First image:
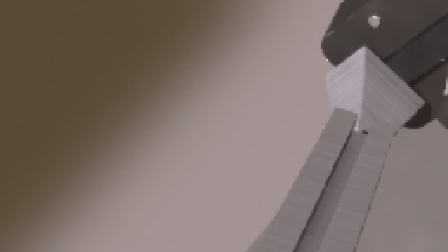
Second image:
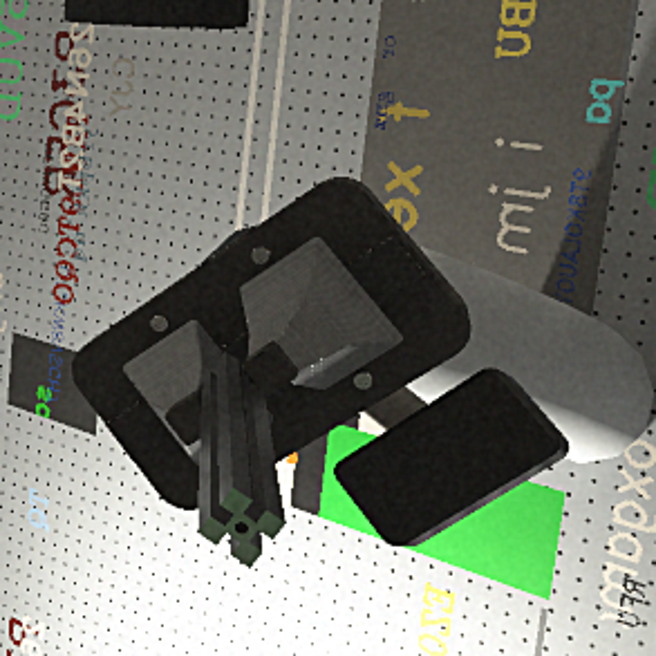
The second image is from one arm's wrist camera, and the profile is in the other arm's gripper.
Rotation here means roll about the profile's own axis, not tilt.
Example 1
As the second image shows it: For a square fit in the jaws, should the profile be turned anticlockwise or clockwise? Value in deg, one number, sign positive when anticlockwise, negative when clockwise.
-19

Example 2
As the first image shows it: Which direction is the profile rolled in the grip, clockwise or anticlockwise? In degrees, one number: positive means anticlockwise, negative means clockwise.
-19
